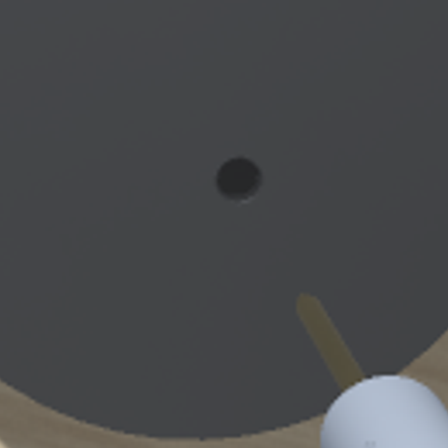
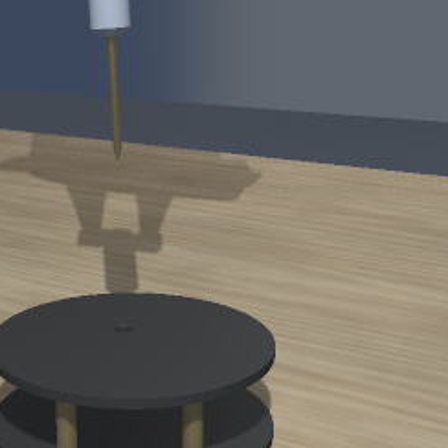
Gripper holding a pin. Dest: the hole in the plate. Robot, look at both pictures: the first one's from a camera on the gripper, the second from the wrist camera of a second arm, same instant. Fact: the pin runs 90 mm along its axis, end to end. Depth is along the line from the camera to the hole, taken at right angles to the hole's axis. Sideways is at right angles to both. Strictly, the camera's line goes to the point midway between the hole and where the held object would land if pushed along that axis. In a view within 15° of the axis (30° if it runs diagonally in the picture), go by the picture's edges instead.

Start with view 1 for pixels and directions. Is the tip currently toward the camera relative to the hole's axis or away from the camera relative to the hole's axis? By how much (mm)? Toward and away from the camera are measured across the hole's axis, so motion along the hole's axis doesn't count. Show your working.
View 1: tip at (300, 295), hole at (239, 180)
View 2: tip at (118, 160), hole at (123, 328)
Let g be the gap along the axis, d the offset away from view 1's camera, and s the offset to the right in view 1
s ≈ 1.0 mm
In view 1 it looks 12.0 mm out along the axis: 0.29 g + 0.96 d - 0.01 s = 12.0
In view 2 it looks 44.1 mm out along the axis: 0.94 g + 0.35 d - 0.04 s = 44.1
Solving: g = 47.7 mm, d = -1.9 mm
=> Toward, 1.9 mm
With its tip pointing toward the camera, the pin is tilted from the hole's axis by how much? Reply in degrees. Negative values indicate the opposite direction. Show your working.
If it were straight, the pin would be seen about 20° from end-on
It's seen about 22° from end-on
Its rear end leans 22 - 20 = 2° away from the camera, so its tip points toward the camera
=> 2
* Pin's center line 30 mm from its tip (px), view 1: (371, 414)
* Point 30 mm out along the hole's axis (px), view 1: (274, 260)
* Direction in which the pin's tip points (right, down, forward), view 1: [-0.09, -0.38, 0.92]
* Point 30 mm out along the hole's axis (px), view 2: (121, 224)
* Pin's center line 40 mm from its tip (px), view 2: (109, 6)
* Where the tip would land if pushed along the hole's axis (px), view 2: (120, 331)
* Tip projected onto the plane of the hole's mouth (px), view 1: (240, 161)
